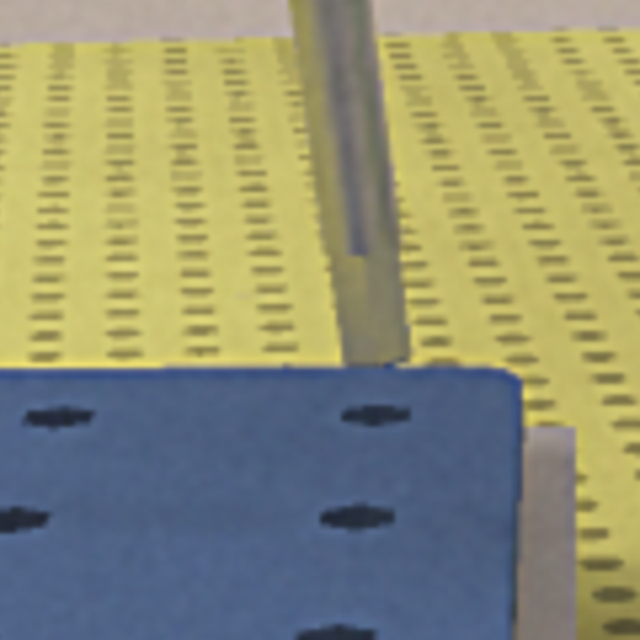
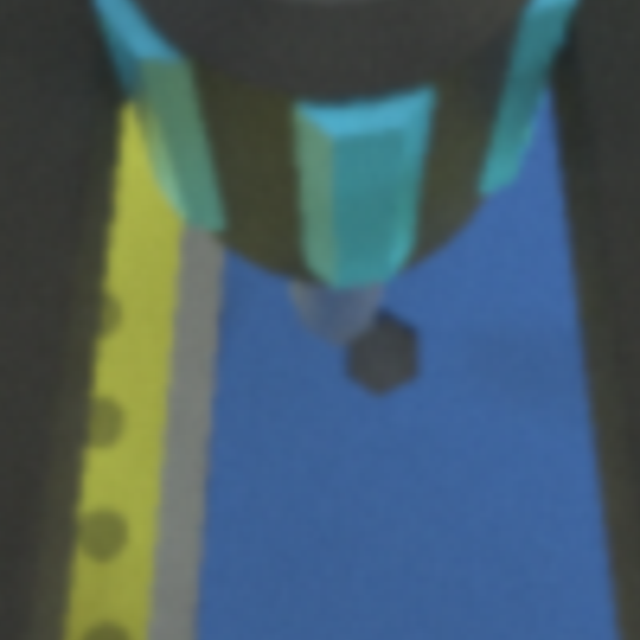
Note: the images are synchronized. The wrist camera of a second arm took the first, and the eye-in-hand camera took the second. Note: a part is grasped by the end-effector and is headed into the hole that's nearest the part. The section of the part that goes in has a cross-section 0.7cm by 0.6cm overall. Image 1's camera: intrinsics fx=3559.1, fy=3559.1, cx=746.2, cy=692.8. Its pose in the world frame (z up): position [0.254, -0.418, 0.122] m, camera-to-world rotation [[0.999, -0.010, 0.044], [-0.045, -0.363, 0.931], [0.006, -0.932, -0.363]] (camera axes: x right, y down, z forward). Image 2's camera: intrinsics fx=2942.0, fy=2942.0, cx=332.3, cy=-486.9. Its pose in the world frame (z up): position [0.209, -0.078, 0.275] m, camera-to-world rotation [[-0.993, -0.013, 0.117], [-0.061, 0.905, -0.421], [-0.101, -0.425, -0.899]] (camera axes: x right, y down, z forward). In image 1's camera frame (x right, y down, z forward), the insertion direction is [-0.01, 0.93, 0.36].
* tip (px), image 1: (378, 360)
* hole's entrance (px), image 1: (357, 517)
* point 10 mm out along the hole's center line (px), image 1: (353, 408)
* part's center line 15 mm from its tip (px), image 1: (355, 189)
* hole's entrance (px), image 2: (380, 352)
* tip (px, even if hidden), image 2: (336, 303)
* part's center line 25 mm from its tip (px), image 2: (336, 255)
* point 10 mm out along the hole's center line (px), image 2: (370, 331)
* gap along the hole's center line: 14.7 mm
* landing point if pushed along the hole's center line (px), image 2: (354, 335)
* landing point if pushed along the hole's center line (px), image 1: (383, 521)
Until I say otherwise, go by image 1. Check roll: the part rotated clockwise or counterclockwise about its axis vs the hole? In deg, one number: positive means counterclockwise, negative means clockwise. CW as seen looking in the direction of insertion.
3.7
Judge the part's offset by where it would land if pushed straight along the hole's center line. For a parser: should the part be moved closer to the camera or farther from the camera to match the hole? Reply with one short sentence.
It should be moved farther from the camera.
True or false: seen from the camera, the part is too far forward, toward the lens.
True
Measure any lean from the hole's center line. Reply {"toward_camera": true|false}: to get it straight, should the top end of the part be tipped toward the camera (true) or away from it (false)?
{"toward_camera": true}
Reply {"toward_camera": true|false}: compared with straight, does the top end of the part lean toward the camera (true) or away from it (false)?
{"toward_camera": false}
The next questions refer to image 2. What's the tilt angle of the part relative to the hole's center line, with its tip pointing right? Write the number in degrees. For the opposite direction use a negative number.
-5.6
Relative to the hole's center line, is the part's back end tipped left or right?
right
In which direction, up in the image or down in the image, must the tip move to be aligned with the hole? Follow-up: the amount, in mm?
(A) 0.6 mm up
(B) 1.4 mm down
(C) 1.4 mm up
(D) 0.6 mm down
B
